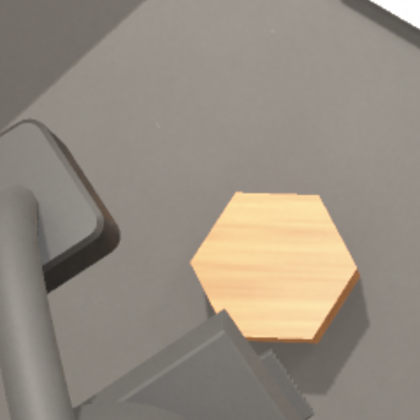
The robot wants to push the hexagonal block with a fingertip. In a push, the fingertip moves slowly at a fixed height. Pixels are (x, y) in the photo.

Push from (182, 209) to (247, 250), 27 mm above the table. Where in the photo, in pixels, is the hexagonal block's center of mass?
(277, 269)

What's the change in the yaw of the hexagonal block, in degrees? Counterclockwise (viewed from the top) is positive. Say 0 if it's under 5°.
0
